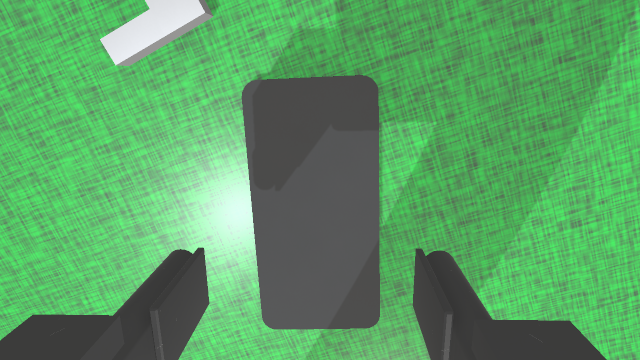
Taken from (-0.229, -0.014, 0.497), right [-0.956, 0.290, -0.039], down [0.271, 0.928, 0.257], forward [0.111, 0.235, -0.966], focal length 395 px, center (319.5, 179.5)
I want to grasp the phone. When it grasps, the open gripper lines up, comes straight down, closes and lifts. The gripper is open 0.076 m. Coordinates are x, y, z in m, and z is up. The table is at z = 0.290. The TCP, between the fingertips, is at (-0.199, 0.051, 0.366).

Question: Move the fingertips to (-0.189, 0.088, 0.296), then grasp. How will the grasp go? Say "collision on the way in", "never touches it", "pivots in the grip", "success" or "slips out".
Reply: success

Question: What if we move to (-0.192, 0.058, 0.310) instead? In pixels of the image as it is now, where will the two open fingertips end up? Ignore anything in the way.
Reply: (232, 236) and (380, 237)

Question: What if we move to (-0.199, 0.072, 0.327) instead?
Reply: (248, 272) and (408, 274)
